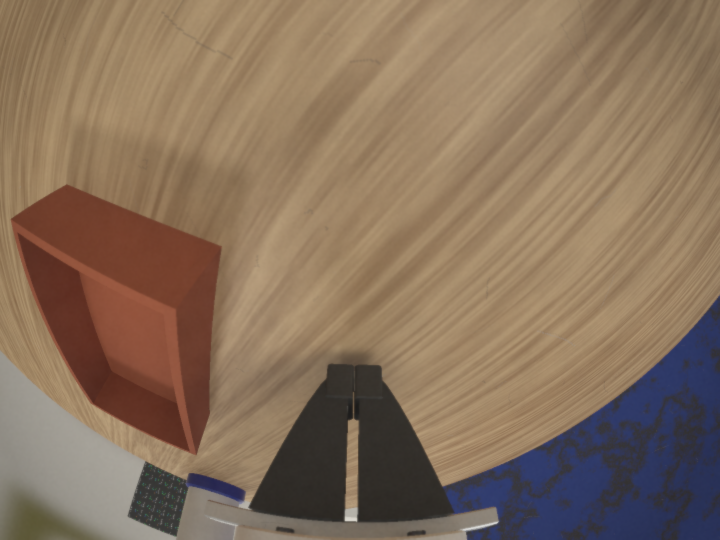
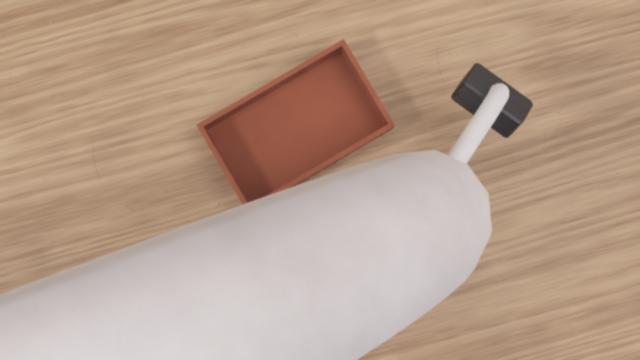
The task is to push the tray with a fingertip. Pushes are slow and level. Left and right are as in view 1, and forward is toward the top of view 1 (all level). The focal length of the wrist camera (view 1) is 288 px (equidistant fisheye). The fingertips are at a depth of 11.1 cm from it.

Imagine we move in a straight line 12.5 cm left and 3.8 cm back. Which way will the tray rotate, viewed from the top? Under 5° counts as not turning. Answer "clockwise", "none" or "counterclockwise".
clockwise

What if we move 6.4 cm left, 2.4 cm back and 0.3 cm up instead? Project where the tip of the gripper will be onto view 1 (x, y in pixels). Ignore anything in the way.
(226, 401)

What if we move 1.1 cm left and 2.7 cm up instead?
(320, 436)
